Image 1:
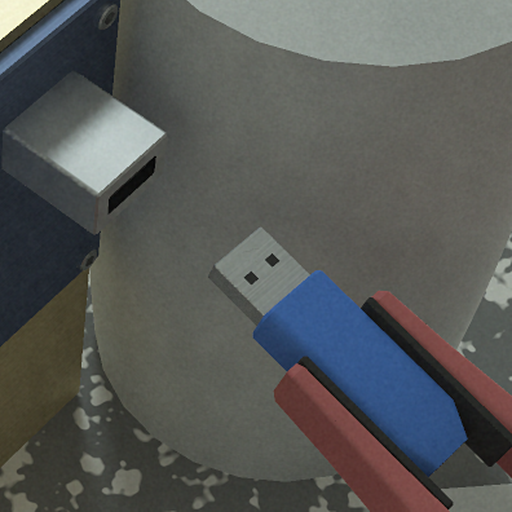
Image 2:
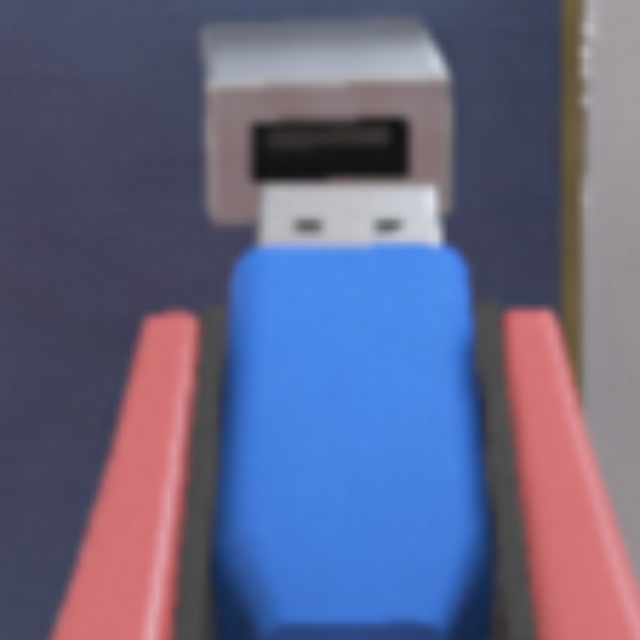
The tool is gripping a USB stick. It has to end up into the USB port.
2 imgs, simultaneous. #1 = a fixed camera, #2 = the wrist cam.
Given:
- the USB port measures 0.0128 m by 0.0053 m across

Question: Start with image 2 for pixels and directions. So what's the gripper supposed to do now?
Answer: Swing the USB stick's back end 6 deg to the right and 12 deg toward the viewer, pivoting on its tip. Shift the USB stick 1.3 mm away from the viewer. Then slide it straight in.
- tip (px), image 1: (234, 251)
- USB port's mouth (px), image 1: (132, 184)
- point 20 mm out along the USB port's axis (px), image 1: (222, 248)
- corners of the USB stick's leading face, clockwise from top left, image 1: (213, 265), (261, 225), (254, 237), (206, 277)
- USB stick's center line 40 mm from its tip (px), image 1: (407, 423)
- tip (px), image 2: (348, 214)
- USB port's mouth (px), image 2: (330, 150)
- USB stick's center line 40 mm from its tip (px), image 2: (352, 569)
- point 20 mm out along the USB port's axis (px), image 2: (347, 223)
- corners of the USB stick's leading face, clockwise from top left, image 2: (262, 186), (434, 184), (434, 241), (263, 243)
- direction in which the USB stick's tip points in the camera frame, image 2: [-0.02, -0.41, 0.91]
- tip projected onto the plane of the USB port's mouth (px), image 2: (329, 133)
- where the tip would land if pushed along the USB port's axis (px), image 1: (132, 180)

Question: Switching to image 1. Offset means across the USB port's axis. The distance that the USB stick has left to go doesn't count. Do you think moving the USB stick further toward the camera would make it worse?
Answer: Yes

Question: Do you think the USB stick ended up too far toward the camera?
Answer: Yes
